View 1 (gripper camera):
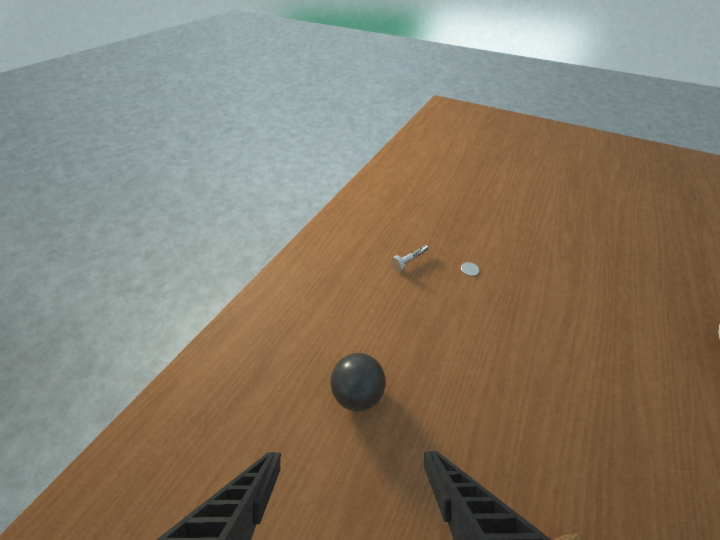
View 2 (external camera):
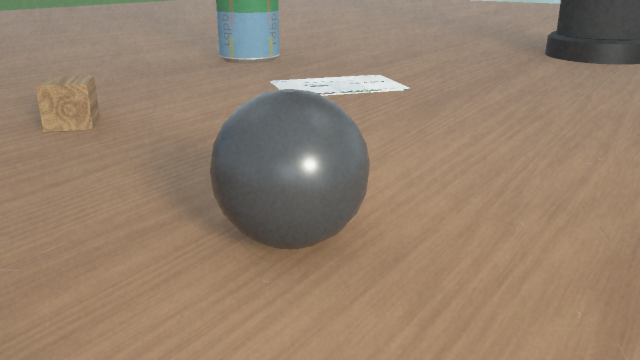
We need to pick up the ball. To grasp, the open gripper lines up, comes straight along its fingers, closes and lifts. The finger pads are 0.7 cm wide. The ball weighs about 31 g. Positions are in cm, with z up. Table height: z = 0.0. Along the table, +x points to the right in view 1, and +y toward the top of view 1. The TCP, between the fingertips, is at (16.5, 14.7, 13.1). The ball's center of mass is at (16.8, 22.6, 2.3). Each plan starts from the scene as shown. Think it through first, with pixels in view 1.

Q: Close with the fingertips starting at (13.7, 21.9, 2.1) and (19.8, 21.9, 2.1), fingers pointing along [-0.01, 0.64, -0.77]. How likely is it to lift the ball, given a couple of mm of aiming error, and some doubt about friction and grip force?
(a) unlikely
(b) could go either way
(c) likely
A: Open fingertips: (320, 391) and (394, 390)
Their height above the table: 2.1 cm
Way in: clear.
The fingers overlap it by 1.9 cm from their tips.
Width at the pads: 4.4 cm
Once gripped, the pads press on it about 20° from head-on.
Weight: about 31 g
Center of mass: (358, 381)
The pads can hold that.
Answer: c

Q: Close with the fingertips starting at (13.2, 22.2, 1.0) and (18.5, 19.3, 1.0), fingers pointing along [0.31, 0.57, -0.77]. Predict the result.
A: Open fingertips: (315, 392) and (379, 429)
Their height above the table: 1.0 cm
Way in: clear.
The fingers overlap it by 0.5 cm from their tips.
They only catch its edge, so the first finger pushes it aside.
Answer: A finger catches its edge, and pushes it aside.

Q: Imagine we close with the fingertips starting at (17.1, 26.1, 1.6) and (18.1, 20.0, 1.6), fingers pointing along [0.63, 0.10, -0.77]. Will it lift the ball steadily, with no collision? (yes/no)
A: Open fingertips: (361, 348) and (374, 416)
Their height above the table: 1.6 cm
Way in: clear.
The fingers overlap it by 3.4 cm from their tips.
Width at the pads: 4.5 cm
Once gripped, the pads press on it head-on.
Weight: about 31 g
Center of mass: (358, 381)
The pads can hold that.
Answer: yes
